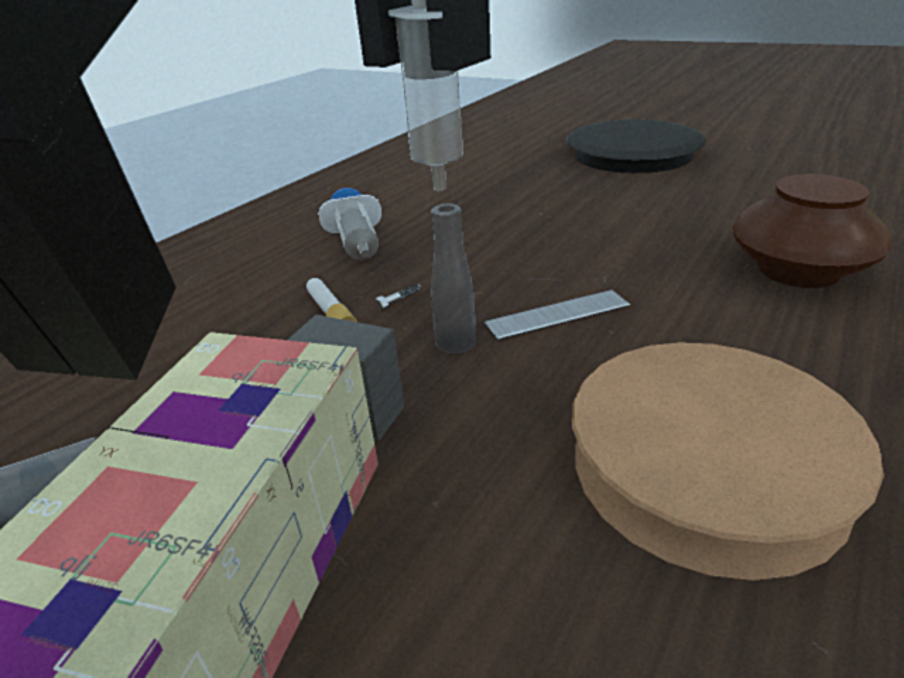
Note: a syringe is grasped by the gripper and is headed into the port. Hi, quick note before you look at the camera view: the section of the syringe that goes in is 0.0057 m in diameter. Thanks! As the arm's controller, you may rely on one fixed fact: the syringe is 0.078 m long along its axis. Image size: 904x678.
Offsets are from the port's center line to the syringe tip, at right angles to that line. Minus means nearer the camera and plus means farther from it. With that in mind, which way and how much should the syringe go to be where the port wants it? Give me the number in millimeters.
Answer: +3 mm

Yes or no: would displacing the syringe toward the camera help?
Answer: No

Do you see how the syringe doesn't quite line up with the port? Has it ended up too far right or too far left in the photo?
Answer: It's ended up too far left.
